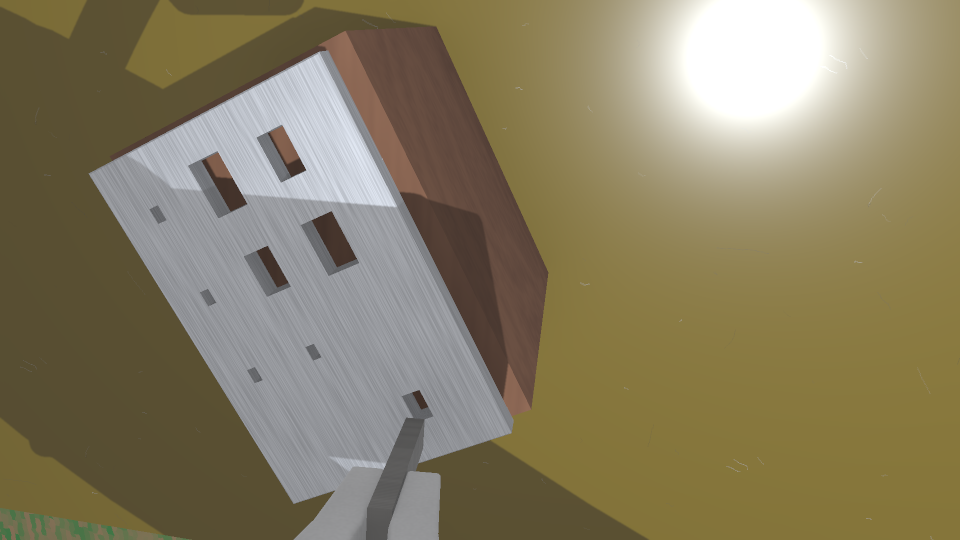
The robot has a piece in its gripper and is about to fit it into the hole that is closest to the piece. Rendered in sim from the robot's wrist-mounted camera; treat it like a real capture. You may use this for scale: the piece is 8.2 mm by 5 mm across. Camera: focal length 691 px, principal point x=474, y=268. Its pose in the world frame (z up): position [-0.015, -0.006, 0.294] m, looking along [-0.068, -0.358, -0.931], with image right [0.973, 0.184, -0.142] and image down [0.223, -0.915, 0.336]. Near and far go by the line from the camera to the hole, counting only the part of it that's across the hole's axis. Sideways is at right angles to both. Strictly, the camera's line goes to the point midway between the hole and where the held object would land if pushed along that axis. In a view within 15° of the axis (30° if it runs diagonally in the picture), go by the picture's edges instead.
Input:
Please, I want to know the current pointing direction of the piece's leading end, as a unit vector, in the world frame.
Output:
[-0.04, -0.21, -0.98]

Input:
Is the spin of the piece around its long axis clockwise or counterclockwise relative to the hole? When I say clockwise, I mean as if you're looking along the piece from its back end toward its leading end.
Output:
Clockwise

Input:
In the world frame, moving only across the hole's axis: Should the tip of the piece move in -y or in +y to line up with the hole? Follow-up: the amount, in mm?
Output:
+y, 5 mm

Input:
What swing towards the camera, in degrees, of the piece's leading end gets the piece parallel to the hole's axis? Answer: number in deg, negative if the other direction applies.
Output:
12.1

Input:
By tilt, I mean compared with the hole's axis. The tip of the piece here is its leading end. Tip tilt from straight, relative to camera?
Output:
12.1° away from the camera.

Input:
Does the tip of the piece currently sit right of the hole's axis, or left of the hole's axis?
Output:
Right

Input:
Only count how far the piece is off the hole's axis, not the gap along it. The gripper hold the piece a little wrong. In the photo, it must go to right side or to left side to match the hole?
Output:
Left side

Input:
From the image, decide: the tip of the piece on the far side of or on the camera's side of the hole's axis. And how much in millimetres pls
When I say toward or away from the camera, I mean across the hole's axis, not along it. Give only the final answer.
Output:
Far side, 5 mm

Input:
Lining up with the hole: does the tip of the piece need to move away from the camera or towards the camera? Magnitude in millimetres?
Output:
Towards, 5 mm

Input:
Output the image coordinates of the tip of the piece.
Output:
x=414, y=433

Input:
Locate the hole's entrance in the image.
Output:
x=417, y=406

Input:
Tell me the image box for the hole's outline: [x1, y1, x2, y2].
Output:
[401, 389, 433, 422]

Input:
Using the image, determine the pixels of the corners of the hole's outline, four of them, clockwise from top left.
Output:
x=401, y=396, x=419, y=389, x=433, y=416, x=415, y=422

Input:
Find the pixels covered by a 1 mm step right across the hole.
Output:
3.7

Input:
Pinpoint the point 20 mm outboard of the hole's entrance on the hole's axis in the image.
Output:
x=399, y=448

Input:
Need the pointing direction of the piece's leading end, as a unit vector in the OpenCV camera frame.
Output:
[0.06, -0.15, 0.99]

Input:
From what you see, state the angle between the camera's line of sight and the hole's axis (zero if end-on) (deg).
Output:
33.5 degrees
